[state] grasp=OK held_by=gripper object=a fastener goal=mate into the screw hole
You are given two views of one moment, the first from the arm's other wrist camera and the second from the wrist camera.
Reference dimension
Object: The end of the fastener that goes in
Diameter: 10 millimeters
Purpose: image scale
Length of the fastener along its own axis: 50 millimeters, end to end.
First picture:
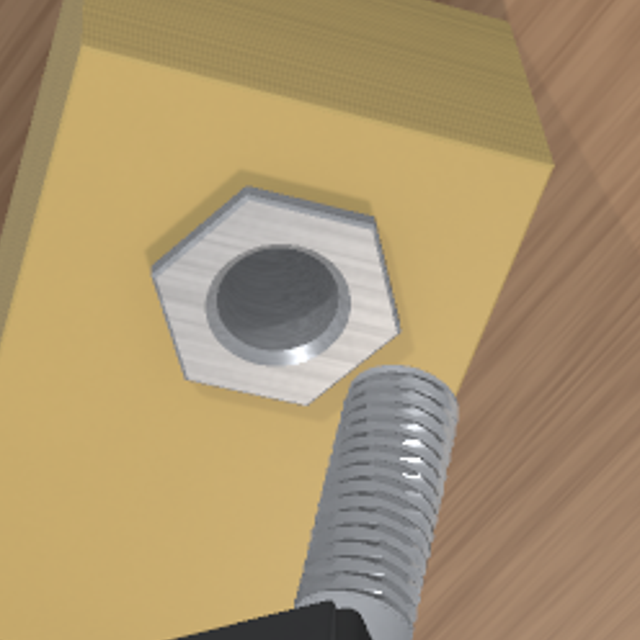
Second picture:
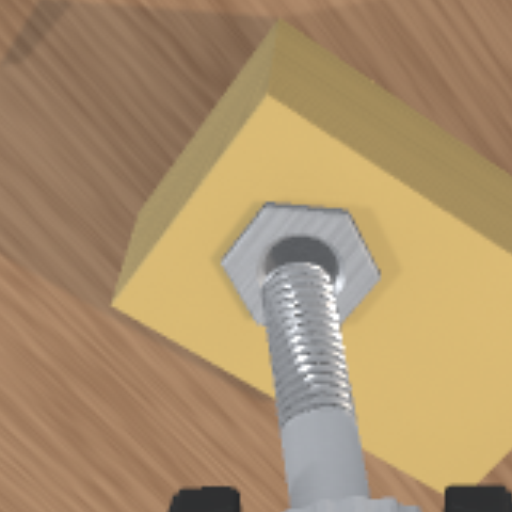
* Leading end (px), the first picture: [403, 400]
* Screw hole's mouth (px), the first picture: [278, 306]
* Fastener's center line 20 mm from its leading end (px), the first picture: [360, 588]
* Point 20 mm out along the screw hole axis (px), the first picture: [290, 432]
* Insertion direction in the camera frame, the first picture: [-0.09, -0.60, 0.79]
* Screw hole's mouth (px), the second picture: [301, 272]
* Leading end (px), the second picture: [296, 284]
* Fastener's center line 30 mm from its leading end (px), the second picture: [325, 472]
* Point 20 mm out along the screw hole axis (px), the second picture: [294, 346]
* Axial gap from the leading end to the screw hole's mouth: 19.6 mm
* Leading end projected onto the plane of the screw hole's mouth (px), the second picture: [302, 214]
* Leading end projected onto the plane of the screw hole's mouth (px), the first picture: [382, 278]

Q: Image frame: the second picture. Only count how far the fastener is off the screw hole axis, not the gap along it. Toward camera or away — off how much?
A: 10.1 mm toward the camera.

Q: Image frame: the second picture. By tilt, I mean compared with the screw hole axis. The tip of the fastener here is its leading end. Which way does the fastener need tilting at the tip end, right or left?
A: Right

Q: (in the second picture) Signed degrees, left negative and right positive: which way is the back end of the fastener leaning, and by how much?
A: +11°

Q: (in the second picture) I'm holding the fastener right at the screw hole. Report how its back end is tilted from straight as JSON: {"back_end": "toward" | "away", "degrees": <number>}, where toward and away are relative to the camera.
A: {"back_end": "away", "degrees": 18}

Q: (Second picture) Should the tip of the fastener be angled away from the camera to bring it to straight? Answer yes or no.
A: yes
